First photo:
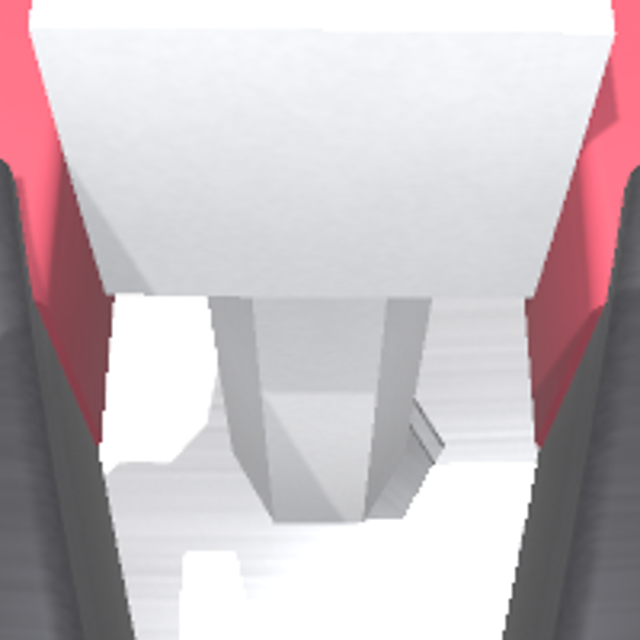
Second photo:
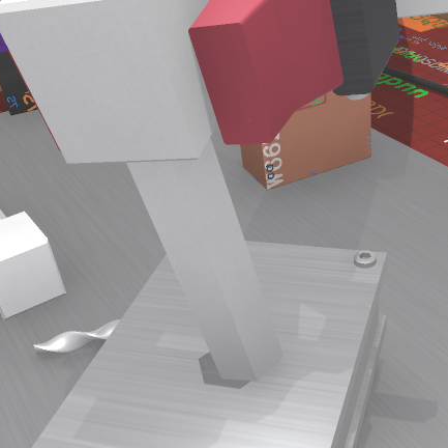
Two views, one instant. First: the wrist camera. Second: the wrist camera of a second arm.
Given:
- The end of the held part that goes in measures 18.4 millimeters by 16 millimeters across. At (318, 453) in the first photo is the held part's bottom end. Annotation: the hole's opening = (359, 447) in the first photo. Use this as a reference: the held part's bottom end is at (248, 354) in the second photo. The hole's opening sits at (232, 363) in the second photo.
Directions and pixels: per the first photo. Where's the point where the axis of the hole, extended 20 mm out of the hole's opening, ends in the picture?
(344, 408)
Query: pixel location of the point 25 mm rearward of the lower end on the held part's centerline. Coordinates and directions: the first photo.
(319, 364)
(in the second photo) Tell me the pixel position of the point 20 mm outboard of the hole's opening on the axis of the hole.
(221, 300)
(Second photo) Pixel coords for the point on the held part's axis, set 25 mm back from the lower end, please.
(220, 282)
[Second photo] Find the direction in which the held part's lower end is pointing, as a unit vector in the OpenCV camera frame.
[0.22, 0.69, 0.69]
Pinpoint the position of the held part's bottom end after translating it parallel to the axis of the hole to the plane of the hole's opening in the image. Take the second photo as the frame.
(249, 362)
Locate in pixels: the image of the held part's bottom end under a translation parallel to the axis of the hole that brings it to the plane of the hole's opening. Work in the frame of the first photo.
(321, 458)
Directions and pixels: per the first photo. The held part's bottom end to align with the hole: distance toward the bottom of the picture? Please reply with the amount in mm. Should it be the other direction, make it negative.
-1
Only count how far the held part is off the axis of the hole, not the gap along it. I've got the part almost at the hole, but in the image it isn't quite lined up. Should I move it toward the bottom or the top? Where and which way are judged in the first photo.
top
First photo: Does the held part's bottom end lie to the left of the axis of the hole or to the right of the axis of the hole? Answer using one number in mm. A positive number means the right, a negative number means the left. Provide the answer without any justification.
-4
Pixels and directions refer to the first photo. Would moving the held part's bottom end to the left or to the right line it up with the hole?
right
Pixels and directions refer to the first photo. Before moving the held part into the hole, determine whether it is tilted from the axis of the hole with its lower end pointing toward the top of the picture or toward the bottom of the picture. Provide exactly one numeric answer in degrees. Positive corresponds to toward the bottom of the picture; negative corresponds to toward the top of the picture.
8
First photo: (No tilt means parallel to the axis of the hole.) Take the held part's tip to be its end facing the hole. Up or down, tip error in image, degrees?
Down 8°
